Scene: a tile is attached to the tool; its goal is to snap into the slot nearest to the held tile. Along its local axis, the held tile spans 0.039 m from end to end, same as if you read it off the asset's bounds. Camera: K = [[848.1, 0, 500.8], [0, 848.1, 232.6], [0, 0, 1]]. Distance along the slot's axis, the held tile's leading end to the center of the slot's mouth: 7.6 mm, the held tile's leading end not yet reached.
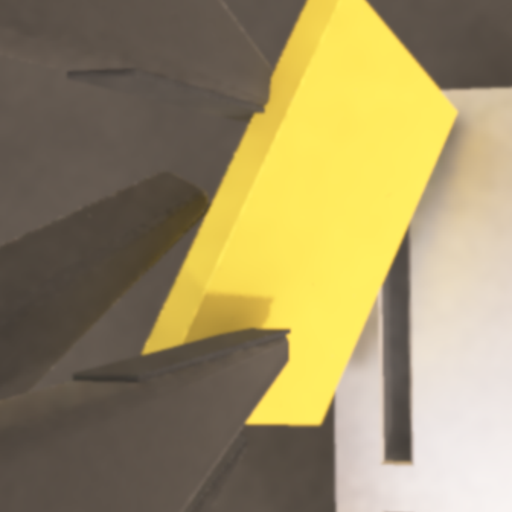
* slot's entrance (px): (394, 301)
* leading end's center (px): (379, 260)
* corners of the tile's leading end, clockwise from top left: (435, 104), (458, 112), (320, 424), (298, 413)
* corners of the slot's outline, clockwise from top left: (379, 140), (407, 139), (410, 462), (383, 461)
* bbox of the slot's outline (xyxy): [379, 139, 410, 462]
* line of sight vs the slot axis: 18°
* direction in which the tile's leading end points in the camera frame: [0.25, 0.22, 0.94]
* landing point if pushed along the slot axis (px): (394, 258)

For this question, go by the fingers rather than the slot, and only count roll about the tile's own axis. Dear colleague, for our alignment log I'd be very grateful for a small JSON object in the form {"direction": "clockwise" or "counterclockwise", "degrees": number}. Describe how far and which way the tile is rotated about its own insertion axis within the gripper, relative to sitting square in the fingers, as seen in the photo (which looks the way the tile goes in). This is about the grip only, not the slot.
{"direction": "clockwise", "degrees": 21}

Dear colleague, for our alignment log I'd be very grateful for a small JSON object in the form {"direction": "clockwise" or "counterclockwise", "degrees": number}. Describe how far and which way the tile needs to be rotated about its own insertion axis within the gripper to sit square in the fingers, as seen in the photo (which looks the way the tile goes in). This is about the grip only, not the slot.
{"direction": "counterclockwise", "degrees": 21}

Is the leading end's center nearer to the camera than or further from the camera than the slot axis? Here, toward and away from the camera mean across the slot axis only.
nearer

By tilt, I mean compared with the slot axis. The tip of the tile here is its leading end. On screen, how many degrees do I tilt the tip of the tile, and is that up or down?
14°, up

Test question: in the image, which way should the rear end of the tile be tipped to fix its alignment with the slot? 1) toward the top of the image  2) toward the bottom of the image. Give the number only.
2

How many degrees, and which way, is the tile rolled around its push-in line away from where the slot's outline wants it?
21° clockwise.

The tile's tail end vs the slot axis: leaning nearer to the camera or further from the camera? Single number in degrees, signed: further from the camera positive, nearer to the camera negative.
+2
